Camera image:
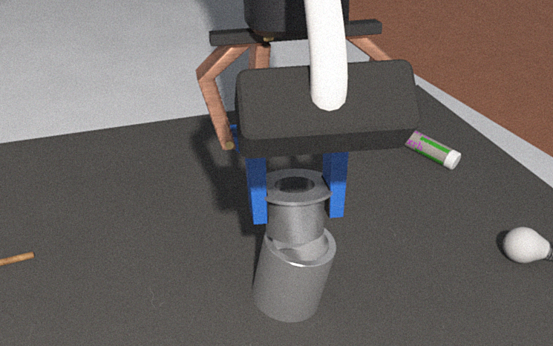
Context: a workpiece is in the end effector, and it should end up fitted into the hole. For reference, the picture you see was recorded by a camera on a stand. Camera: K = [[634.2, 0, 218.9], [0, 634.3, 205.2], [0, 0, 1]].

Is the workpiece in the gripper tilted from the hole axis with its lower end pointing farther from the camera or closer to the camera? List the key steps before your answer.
Lower end at (294,229)
30 mm back along its center line: (294,184)
If it were straight, that would be at (304,190)
The difference has a component of 5.1 px farther from the camera
At about 1.0 px/mm, that's 5.1 / 1.0 = 5.1 mm
Its back end leans asin(5.1 / 30) = 10° that way, so its lower end points closer to the camera
Answer: Closer
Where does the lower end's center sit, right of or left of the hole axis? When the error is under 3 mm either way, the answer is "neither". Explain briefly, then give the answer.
Lower end at (294,229), hole at (300,240)
Gap along the axis ≈ 11.4 mm
Pushed straight in, it lands at (291,242)
Its miss has a component of 8.2 px left
Scale that way ≈ 1.61 px/mm
Offset = 8.2 / 1.61 = 5.1 mm
Answer: Left
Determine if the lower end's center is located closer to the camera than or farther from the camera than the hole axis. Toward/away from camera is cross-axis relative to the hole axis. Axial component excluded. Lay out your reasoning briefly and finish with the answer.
Lower end at (294,229), hole at (300,240)
Gap along the axis ≈ 11.4 mm
Pushed straight in, it lands at (291,242)
Its miss has a component of 5.0 px closer to the camera
Scale that way ≈ 1.04 px/mm
Offset = 5.0 / 1.04 = 4.8 mm
Answer: Closer
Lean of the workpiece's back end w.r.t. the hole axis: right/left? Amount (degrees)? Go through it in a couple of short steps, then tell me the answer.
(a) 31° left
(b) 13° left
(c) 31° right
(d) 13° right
Lower end at (294,229)
30 mm back along its center line: (294,184)
If it were straight, that would be at (304,190)
The difference has a component of 11.7 px left
At about 1.72 px/mm, that's 11.7 / 1.72 = 6.8 mm
Its back end leans asin(6.8 / 30) = 13° that way, so its lower end points right
Answer: b
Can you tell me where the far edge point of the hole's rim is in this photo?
(305,222)
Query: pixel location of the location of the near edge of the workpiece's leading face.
(289,243)
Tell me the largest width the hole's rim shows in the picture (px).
59
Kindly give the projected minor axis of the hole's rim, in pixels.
37
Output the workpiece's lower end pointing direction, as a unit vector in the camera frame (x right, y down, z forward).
[0.06, 0.90, 0.44]
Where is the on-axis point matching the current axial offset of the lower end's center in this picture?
(304,226)
